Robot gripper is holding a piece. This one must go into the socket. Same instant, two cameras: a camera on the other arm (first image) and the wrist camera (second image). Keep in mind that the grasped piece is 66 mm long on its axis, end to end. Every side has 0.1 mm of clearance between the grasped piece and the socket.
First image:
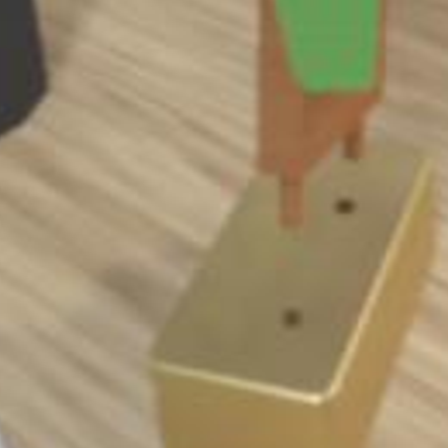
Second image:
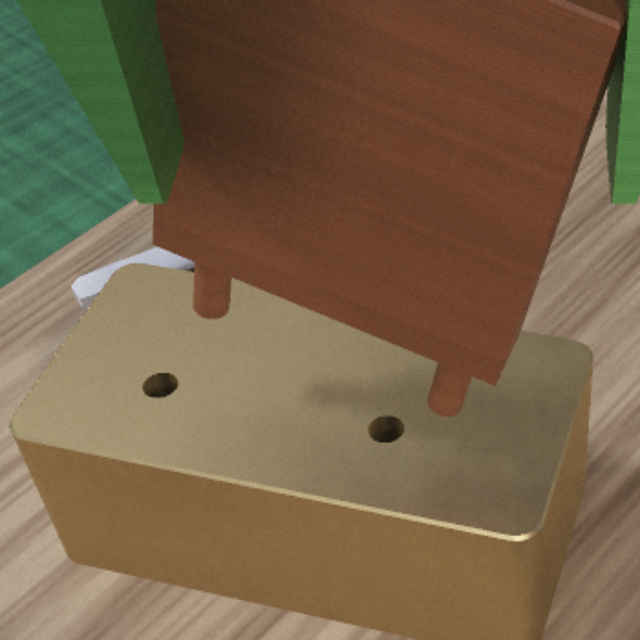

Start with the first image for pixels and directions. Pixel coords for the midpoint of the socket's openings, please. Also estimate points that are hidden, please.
[319, 259]

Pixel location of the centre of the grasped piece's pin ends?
[323, 189]

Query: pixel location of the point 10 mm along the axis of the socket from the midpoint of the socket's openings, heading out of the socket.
[316, 221]

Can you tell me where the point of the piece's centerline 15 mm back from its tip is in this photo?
[324, 123]

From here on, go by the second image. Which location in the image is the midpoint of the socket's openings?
[271, 406]

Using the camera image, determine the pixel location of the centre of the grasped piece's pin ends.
[327, 356]

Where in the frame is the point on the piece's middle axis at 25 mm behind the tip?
[351, 223]

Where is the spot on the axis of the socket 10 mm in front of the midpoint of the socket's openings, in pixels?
[260, 357]

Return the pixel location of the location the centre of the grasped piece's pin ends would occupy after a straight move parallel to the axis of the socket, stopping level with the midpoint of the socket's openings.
[335, 410]

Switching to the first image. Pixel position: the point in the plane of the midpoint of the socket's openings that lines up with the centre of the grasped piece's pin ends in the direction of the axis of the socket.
[326, 229]

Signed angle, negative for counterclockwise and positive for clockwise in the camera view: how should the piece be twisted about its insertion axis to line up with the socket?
-3°

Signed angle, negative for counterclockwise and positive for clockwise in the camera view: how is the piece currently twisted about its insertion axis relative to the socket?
3°

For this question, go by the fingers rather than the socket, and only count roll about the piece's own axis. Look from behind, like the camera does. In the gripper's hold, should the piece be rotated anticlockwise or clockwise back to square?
It should be rotated anticlockwise by 18 degrees.

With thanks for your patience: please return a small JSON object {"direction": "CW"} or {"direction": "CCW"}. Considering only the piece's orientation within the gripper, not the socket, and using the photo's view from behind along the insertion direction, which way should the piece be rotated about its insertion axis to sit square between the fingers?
{"direction": "CCW"}

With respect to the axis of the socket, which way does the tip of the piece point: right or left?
left

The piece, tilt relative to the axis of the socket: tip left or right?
left

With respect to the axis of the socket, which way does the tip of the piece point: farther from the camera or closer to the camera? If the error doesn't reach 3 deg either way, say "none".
closer

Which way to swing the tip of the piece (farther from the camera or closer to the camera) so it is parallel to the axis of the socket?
farther

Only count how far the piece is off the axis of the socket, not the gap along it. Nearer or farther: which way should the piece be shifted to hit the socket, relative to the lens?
Nearer

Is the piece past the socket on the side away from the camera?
Yes

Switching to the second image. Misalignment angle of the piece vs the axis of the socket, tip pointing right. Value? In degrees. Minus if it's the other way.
-12

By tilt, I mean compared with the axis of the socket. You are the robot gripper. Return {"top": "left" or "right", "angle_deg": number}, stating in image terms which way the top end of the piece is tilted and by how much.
{"top": "right", "angle_deg": 12}
